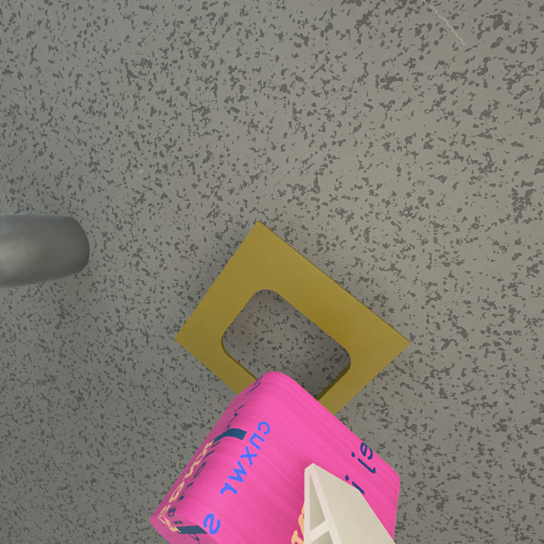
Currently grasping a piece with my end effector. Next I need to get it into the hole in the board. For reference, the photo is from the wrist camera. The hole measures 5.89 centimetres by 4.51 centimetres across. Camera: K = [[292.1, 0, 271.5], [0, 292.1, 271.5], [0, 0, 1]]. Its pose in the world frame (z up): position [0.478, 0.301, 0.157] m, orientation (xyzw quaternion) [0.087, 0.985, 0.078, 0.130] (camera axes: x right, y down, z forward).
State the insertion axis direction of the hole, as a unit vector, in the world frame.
[0.00, 0.00, -1.00]
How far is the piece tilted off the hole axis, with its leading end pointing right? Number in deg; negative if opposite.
+9
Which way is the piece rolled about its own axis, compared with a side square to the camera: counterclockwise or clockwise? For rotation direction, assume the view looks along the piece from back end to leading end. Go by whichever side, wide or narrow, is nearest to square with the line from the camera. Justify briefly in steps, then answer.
Across its leading end, its midline runs from x=248, y=386 to x=365, y=492
Square to the camera, that would run from x=240, y=400 to x=383, y=483
So it's rolled about 24° clockwise
Final answer: clockwise
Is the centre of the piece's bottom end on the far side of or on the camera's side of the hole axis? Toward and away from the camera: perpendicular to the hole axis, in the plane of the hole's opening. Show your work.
Leading end at x=306, y=438, hole at x=282, y=352
Gap along the axis ≈ 40.6 mm
Pushed straight in, it lands at x=316, y=379
Its miss has a component of 14.1 px away from the camera
Scale that way ≈ 1.81 px/mm
Offset = 14.1 / 1.81 = 7.8 mm
Final answer: far side
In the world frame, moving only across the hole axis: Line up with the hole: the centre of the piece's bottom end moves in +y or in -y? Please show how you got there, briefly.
Move right ≈ -20.1 mm, along [-0.90, 0.44, 0.00]
Move away from the camera ≈ -7.8 mm, along [0.44, 0.90, 0.00]
y: -20.1 × 0.44 + -7.8 × 0.9 = -15.9 mm
Final answer: -y
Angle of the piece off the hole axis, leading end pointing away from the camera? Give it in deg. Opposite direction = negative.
-22
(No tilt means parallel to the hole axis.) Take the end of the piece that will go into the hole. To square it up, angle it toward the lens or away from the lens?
Away from the lens
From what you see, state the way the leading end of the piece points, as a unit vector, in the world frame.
[-0.30, -0.27, -0.92]
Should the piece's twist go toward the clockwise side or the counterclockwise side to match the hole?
counterclockwise
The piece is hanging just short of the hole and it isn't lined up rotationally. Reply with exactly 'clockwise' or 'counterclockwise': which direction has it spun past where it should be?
clockwise
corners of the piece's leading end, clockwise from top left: x=226, y=403, x=276, y=364, x=412, y=485, x=329, y=497
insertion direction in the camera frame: [0.24, -0.18, 0.95]
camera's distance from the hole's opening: 15.3 cm
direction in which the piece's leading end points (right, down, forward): [0.45, -0.47, 0.76]
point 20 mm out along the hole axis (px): x=273, y=372
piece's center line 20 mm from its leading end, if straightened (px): x=297, y=486
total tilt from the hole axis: 24 degrees
